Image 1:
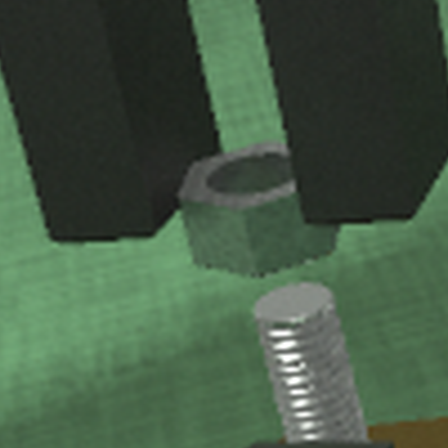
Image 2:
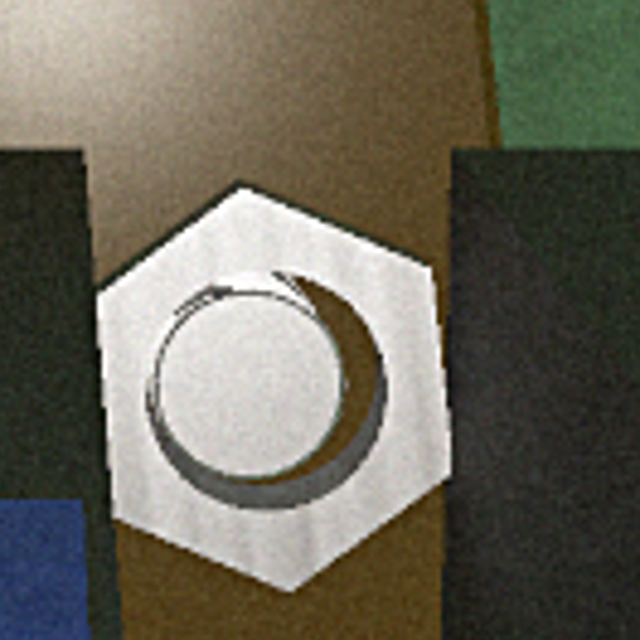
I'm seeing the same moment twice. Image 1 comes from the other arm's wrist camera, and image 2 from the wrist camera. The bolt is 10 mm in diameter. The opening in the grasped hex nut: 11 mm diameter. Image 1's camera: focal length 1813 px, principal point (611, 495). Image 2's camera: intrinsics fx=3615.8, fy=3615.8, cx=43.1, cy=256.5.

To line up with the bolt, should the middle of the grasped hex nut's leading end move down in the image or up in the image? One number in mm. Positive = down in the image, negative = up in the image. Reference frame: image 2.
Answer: 1.7

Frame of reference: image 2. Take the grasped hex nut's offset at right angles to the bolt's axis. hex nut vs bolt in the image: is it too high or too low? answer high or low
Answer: high

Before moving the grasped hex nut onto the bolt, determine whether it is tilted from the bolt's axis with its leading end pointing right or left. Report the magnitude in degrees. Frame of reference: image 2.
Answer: 2° right

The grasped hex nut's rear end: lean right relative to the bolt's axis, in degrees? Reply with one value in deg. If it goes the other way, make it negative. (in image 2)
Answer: -2
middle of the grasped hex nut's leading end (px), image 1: (270, 241)
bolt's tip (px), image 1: (292, 301)
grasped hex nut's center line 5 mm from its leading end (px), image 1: (261, 202)
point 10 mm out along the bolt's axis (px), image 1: (272, 224)
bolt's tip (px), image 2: (249, 385)
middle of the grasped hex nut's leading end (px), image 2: (261, 370)
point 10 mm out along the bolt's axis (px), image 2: (261, 410)
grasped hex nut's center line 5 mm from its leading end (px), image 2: (264, 382)
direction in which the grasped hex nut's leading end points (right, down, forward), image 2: [0.03, -0.08, 1.00]
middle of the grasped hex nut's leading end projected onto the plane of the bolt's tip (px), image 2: (250, 350)
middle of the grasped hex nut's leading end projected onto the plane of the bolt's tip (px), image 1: (287, 308)

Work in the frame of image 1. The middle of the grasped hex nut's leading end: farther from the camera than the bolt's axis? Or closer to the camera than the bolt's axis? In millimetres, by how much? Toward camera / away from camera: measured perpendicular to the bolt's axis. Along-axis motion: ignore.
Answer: 1.6 mm closer

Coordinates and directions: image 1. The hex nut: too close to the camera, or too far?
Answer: Too close
